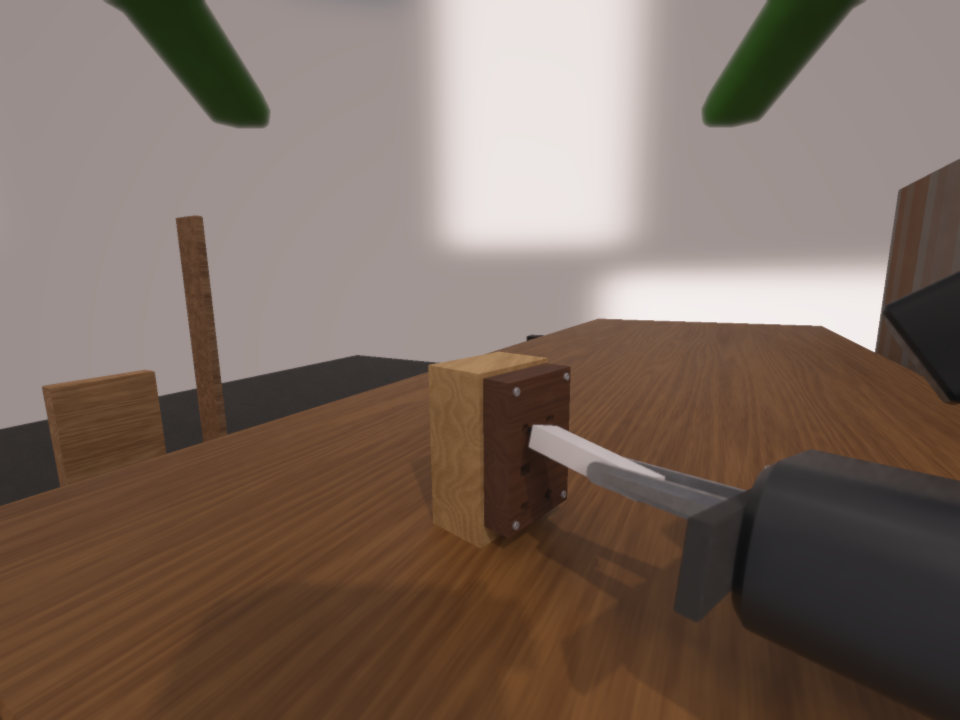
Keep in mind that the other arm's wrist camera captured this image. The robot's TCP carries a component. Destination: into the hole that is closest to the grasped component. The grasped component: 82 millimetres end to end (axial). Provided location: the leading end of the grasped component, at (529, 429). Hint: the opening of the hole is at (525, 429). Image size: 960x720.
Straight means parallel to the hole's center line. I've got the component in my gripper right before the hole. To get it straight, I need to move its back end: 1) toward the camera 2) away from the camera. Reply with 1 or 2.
2
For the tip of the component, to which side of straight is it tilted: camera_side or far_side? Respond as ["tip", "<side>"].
["tip", "far_side"]
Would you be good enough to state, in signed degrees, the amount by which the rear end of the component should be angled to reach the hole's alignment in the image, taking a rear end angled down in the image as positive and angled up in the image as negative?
-7°
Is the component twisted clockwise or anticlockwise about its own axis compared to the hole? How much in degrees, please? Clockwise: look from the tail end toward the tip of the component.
Hard to tell from this view: probably between 32° clockwise and 2° anticlockwise. A closer look or another angle would help.
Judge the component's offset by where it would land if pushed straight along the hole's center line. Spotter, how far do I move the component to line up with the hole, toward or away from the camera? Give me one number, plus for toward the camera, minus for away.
+2 mm
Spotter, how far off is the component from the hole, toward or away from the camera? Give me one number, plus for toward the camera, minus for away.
-2 mm
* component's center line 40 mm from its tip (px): (579, 454)
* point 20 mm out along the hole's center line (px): (556, 438)
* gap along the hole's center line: 1 mm
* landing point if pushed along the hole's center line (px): (527, 429)
